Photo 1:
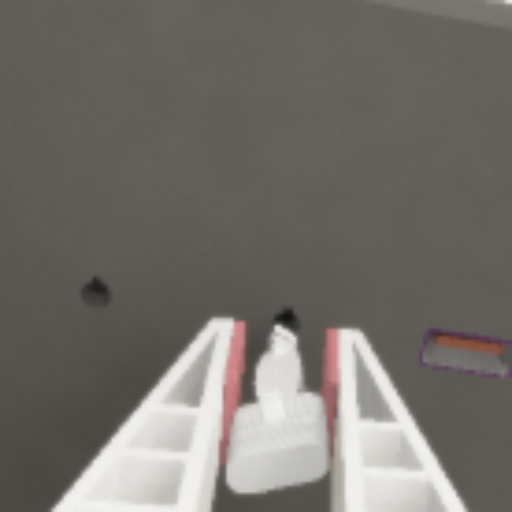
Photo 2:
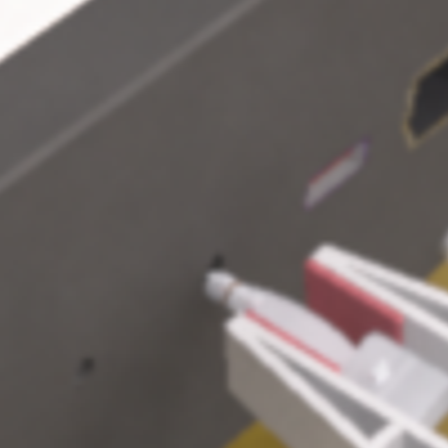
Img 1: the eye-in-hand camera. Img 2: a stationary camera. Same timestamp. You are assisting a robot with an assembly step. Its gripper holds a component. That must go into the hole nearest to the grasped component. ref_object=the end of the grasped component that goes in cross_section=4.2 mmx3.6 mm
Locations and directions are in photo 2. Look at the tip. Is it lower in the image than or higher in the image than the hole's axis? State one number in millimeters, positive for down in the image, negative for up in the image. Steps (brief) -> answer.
Tip at (213, 283), hole at (214, 269)
Gap along the axis ≈ 0.3 mm
Pushed straight in, it lands at (211, 282)
Its miss has a component of 12.1 px down in the image
Scale that way ≈ 7.71 px/mm
Offset = 12.1 / 7.71 = 1.6 mm
Answer: 1.6
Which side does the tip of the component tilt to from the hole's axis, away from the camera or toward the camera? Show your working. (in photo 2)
Tip at (213, 283)
30 mm back along its center line: (394, 393)
If it were straight, that would be at (399, 404)
The difference has a component of 8.3 px toward the camera
At about 2.65 px/mm, that's 8.3 / 2.65 = 3.1 mm
Its tail end leans asin(3.1 / 30) = 6° that way, so its tip points away from the camera
Answer: Away
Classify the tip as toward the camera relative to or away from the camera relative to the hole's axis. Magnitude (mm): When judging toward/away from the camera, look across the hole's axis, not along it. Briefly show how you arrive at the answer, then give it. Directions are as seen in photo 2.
Photo 2: tip at (213, 283), hole at (214, 269)
Photo 1: tip at (281, 341), hole at (285, 324)
Let g be the gap along the axis, d the offset away from photo 2's camera, and s the offset downward in photo 2
s ≈ 1.6 mm
In photo 2 it looks 1.0 mm out along the axis: 0.92 g + 0.39 d = 1.0
In photo 1 it looks 2.1 mm out along the axis: 0.46 g + 0.79 d + 0.41 s = 2.1
Solving: g = 0.4 mm, d = 1.6 mm
Answer: 1.6 mm away
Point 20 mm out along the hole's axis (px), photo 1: (288, 402)
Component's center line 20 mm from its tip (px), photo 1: (279, 404)
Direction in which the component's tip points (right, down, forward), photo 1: [-0.02, -0.24, 0.97]
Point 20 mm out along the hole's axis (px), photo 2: (336, 348)
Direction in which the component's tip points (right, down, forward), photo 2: [-0.67, -0.46, 0.58]
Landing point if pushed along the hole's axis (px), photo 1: (281, 339)
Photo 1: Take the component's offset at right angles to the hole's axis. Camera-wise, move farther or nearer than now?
Nearer
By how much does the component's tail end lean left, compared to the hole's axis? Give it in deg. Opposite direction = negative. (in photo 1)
1
